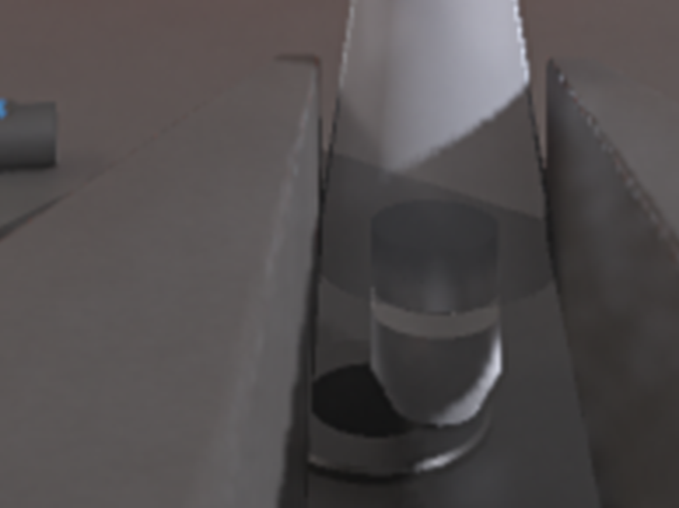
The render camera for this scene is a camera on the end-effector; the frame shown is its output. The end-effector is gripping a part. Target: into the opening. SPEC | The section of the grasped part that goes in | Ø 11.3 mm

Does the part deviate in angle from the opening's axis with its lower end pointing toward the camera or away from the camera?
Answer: Toward
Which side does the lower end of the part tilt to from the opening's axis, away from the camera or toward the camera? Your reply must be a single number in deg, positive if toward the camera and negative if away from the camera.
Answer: 4
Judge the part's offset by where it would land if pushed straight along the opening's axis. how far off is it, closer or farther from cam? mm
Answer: closer, 1 mm
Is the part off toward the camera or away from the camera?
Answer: toward the camera
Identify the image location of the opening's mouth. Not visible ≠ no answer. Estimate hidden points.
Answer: x=372, y=399
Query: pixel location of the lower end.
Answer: x=435, y=402
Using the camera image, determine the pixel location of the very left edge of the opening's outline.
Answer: x=306, y=396
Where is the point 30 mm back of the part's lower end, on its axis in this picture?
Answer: x=433, y=84
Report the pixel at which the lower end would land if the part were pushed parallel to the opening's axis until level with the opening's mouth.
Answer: x=435, y=408
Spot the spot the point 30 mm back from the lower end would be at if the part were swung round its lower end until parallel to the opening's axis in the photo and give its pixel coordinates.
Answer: x=434, y=92
